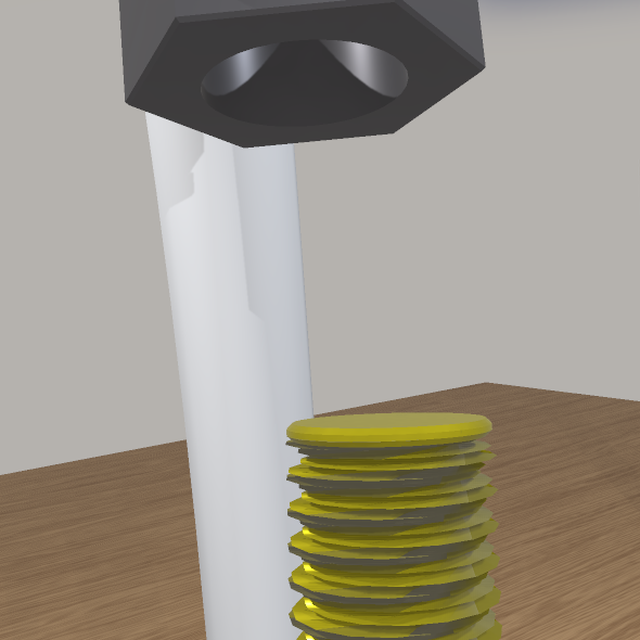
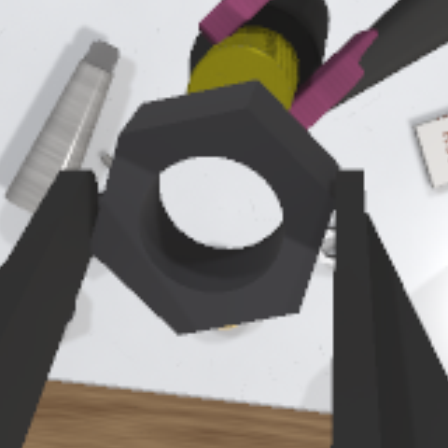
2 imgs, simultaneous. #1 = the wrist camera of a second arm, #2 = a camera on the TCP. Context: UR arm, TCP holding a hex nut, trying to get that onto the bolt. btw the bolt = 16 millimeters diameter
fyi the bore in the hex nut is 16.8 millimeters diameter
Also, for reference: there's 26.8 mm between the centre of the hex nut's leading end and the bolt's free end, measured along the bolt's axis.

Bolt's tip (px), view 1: (388, 419)
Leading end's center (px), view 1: (305, 88)
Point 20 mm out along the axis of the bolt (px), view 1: (380, 155)
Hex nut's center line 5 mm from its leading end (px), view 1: (300, 30)
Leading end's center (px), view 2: (225, 187)
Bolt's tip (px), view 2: (238, 97)
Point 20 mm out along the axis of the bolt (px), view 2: (224, 120)
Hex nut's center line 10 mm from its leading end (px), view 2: (215, 215)
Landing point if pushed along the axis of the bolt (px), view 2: (243, 146)
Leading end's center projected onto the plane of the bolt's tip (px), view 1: (314, 417)

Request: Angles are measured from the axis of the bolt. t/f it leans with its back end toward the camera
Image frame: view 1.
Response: false

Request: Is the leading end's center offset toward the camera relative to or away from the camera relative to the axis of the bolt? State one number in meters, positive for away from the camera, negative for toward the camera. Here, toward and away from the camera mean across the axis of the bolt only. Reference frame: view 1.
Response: +0.005

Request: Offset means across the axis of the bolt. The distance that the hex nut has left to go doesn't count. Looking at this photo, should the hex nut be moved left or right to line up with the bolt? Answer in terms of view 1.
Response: It should be moved right.

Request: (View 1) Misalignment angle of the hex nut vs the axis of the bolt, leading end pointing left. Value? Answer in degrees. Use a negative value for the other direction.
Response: -4

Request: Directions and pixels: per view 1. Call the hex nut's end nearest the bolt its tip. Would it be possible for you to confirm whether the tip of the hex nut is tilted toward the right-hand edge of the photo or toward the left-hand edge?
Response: It is tilted toward the right-hand edge.

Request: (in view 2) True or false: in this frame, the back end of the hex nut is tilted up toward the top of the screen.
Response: False

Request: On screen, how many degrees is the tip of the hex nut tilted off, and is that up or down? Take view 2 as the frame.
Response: 6°, up
